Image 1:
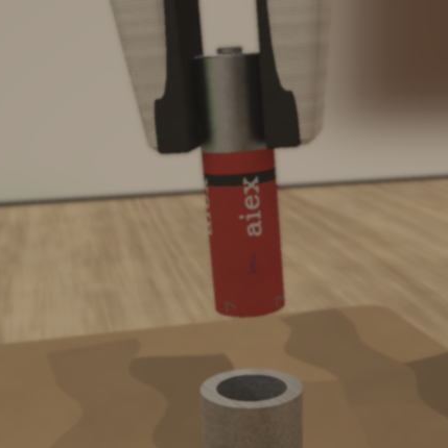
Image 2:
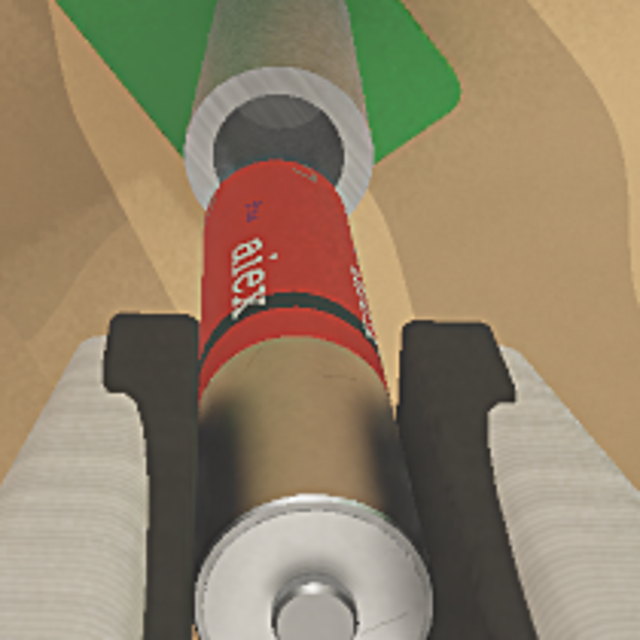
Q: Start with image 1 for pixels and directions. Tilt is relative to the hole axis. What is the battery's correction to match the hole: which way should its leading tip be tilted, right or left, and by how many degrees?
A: Left, 3 degrees
